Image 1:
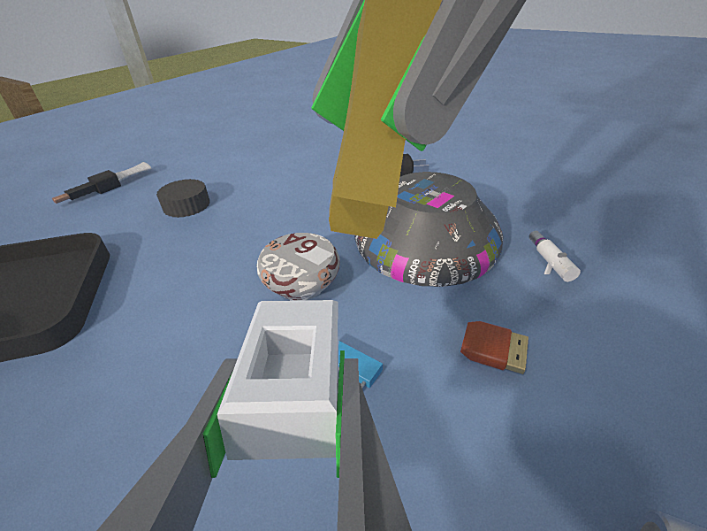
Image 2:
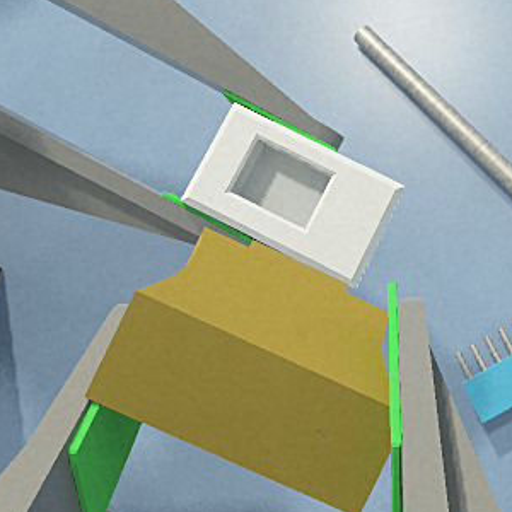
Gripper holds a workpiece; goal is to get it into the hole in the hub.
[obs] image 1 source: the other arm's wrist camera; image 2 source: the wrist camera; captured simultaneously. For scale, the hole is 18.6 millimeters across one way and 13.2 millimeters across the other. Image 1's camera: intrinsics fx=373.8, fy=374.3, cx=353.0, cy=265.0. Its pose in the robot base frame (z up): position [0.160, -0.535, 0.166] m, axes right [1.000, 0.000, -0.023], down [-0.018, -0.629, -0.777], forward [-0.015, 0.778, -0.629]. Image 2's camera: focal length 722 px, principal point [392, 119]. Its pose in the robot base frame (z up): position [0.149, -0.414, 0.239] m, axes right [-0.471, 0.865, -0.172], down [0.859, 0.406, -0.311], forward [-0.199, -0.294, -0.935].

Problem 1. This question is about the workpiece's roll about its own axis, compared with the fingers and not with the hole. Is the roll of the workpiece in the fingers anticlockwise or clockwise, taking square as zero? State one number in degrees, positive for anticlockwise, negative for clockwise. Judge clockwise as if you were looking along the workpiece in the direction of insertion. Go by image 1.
-27

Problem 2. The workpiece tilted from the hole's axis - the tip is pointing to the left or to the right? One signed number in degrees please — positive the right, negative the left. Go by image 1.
-11

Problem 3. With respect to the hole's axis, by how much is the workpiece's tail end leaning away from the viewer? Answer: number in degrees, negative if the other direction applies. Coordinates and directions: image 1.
8

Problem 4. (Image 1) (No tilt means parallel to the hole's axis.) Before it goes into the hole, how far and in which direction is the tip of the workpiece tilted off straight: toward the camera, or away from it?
8° toward the camera

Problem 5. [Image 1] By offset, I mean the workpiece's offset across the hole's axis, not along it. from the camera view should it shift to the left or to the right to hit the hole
to the left

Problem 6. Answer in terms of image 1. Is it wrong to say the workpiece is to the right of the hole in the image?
No

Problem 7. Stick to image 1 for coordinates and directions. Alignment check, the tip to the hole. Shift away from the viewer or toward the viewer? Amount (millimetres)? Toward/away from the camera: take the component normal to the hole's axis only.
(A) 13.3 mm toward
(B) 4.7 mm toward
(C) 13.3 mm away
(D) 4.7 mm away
A

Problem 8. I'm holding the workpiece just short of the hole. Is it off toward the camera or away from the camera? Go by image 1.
It's off away from the camera.

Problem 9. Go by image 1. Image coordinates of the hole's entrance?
[284, 349]

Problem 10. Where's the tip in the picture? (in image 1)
[352, 227]

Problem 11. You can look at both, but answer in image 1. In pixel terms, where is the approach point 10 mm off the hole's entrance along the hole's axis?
[281, 316]

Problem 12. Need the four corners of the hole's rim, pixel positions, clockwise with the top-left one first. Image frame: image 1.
[264, 328], [313, 327], [308, 375], [249, 376]

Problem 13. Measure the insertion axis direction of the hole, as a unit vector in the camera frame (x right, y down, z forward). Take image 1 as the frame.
[0.00, 0.89, 0.45]

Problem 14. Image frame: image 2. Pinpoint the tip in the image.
[286, 290]

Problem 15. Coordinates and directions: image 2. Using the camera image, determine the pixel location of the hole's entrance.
[280, 183]

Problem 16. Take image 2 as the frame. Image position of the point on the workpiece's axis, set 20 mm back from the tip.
[274, 327]

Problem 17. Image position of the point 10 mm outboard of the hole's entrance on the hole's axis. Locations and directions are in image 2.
[273, 177]

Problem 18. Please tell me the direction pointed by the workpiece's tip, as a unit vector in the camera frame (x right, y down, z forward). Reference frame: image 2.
[-0.06, -0.04, 1.00]

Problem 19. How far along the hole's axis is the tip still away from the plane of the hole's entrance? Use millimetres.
26.6 mm

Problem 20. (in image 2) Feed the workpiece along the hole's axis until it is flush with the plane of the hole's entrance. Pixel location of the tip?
[303, 286]

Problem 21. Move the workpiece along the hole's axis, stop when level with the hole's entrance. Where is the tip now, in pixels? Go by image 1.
[352, 315]

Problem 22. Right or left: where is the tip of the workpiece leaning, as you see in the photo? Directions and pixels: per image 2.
left

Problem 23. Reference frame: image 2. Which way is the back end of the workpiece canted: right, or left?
It's canted right.
